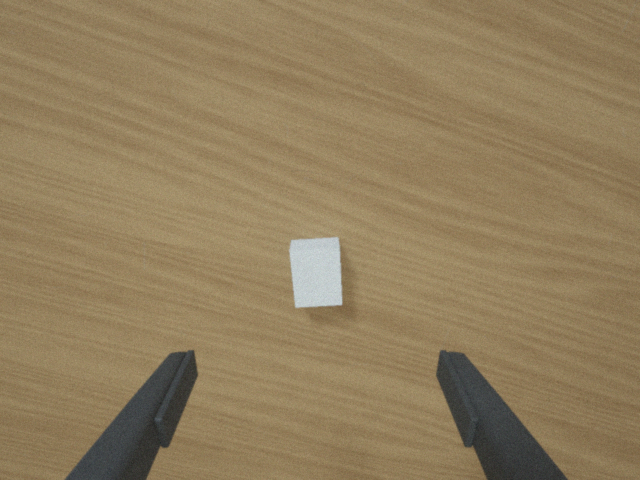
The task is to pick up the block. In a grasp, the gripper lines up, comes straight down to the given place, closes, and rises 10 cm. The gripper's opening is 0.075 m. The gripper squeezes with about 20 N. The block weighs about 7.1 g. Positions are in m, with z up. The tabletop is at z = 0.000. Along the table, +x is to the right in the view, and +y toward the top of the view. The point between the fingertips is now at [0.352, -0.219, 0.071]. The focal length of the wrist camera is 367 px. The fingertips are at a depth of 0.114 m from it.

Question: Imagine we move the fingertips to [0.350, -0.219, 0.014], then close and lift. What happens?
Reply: The fingers miss it, and close on air.
